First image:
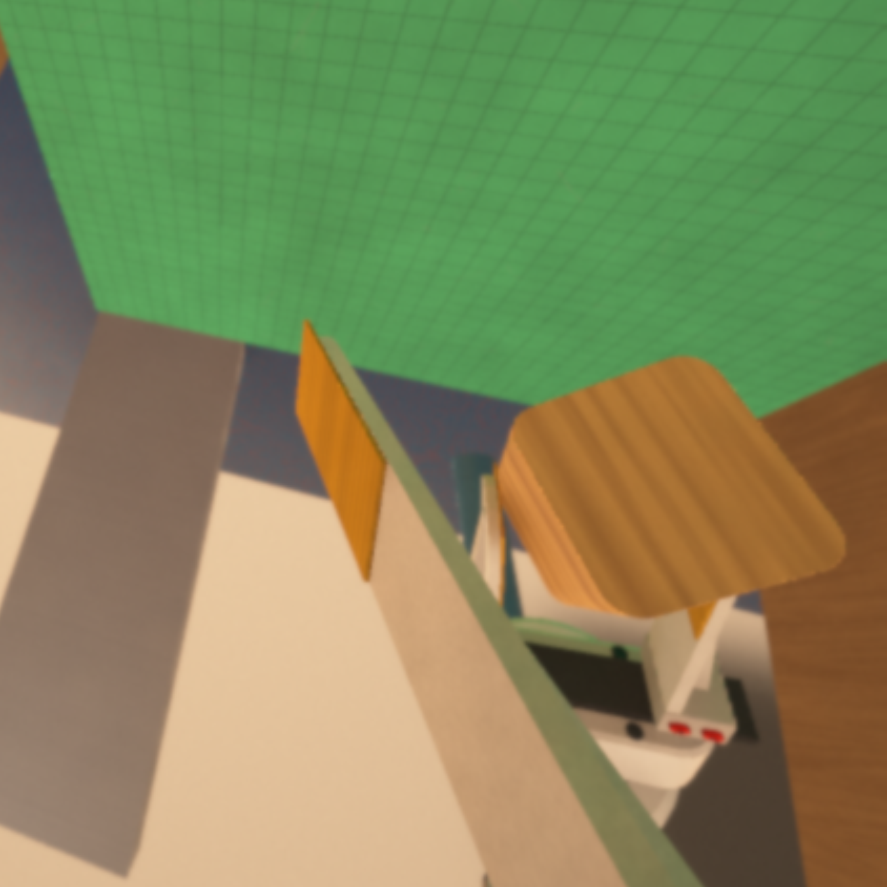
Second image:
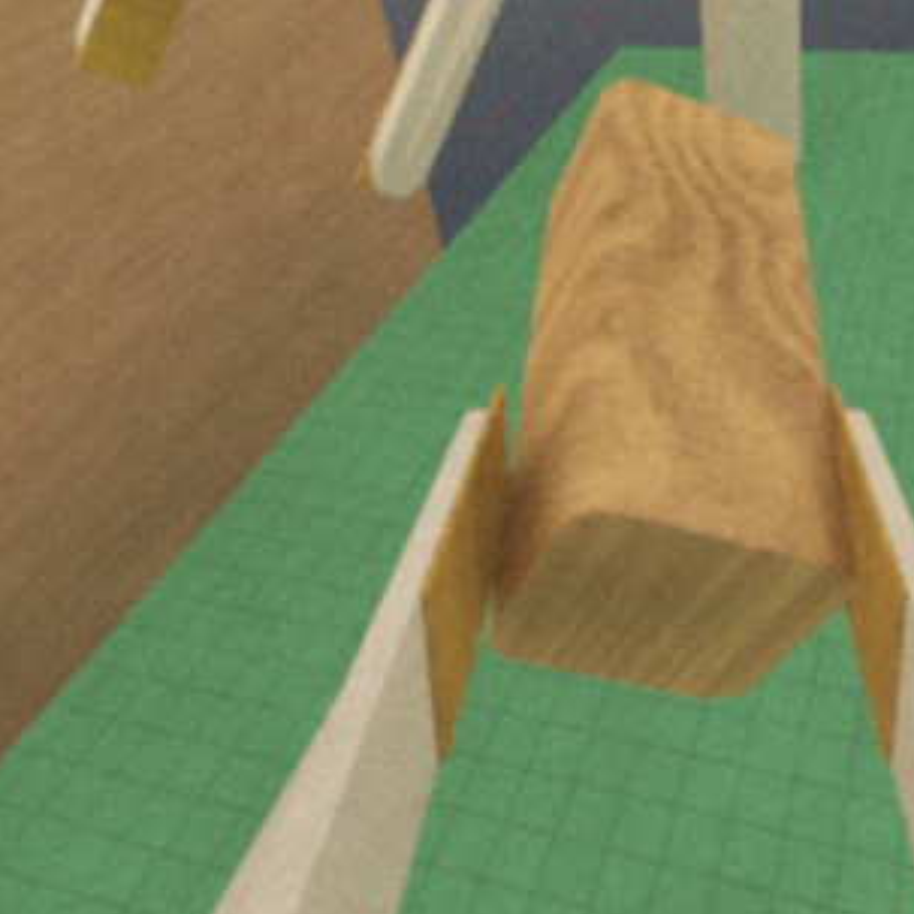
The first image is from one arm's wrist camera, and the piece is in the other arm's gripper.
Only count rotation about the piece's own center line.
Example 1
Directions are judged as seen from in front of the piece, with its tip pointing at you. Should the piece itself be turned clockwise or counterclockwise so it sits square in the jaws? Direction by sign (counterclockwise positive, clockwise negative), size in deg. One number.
-24.2

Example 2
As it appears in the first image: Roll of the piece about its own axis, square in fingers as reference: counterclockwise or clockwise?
Counterclockwise

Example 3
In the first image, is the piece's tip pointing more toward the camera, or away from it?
Toward
